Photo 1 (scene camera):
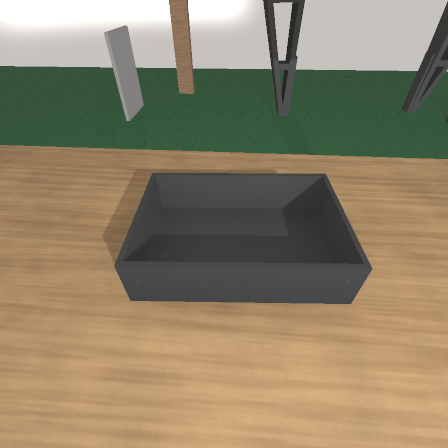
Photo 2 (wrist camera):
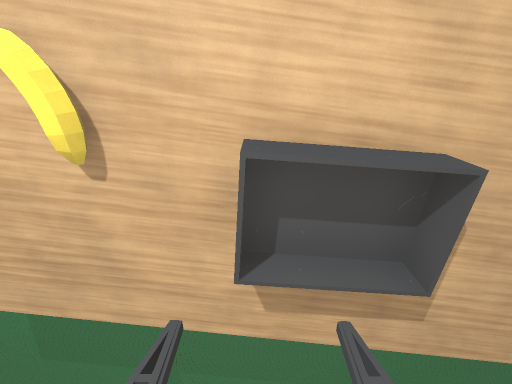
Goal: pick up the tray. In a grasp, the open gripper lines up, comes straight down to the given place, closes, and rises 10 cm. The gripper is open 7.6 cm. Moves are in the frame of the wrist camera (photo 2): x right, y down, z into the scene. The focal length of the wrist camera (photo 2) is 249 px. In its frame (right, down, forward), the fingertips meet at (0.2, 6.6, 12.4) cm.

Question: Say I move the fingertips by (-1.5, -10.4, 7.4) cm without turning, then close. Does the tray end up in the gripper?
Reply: No
